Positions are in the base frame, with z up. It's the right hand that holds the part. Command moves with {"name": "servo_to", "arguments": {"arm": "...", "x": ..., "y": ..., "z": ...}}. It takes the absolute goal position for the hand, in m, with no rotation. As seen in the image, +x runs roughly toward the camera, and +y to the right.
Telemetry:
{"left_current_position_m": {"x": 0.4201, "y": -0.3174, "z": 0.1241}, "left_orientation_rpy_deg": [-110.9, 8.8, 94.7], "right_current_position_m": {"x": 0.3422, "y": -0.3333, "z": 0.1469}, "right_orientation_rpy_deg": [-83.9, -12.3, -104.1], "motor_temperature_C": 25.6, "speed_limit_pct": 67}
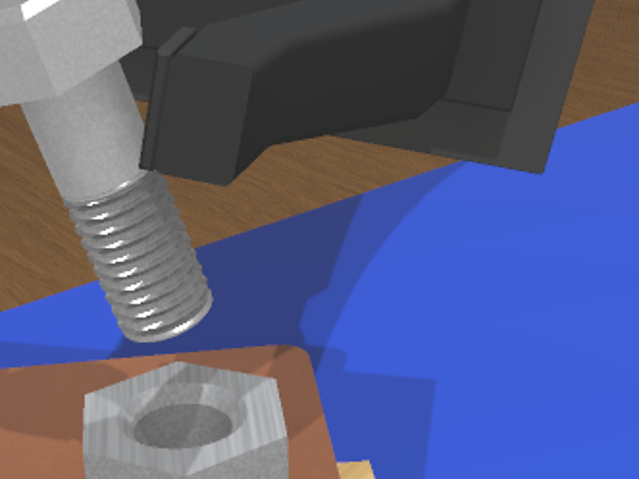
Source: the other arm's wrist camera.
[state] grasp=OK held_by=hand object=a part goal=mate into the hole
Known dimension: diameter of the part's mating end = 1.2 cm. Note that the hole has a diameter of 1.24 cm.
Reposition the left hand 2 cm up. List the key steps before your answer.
Now at {"x": 0.4201, "y": -0.3174, "z": 0.1241}
Move by {"x": 0.0000, "y": 0.0000, "z": 0.0200}
x: 0.4201 + 0.0000 = 0.4201
y: -0.3174 + 0.0000 = -0.3174
z: 0.1241 + 0.0200 = 0.1441
=> {"name": "servo_to", "arguments": {"arm": "left", "x": 0.4201, "y": -0.3174, "z": 0.1441}}
